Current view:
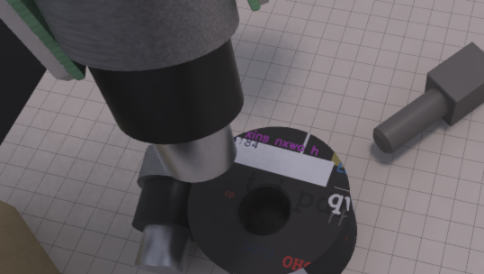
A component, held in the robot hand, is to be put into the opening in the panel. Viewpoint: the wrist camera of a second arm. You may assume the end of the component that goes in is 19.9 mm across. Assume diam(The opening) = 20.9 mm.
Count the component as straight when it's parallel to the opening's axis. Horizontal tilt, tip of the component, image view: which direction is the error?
Left
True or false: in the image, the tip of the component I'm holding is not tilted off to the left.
False
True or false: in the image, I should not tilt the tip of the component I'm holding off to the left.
True
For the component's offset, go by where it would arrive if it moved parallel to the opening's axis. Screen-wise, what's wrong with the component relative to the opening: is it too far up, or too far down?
It's too far down on the screen.
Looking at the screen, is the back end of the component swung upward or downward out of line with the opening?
upward
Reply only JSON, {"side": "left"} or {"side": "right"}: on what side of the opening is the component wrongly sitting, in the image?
{"side": "left"}
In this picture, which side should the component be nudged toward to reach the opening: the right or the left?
It should be nudged toward the right.
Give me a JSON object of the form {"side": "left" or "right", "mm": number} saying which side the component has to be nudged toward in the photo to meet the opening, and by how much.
{"side": "right", "mm": 3.4}
